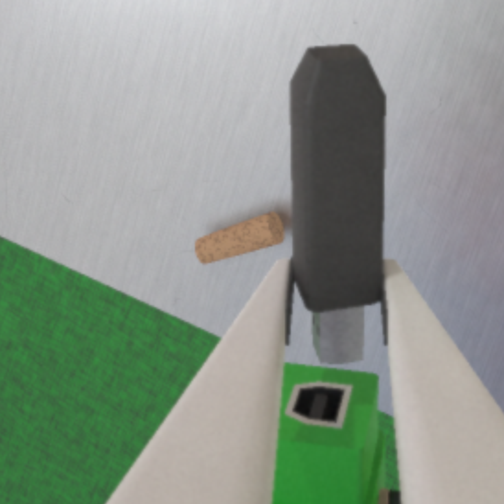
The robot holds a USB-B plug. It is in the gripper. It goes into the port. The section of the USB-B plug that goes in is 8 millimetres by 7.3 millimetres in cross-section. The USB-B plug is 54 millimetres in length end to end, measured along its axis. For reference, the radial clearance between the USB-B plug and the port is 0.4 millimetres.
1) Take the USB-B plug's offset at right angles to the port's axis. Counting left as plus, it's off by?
-3.2 mm
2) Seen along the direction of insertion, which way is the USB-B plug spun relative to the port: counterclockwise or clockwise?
It's spun counterclockwise.
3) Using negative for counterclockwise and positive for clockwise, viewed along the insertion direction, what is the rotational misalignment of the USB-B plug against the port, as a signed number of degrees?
-26°
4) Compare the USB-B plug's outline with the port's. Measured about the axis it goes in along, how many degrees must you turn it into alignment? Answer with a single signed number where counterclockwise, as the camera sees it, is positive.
-26 degrees
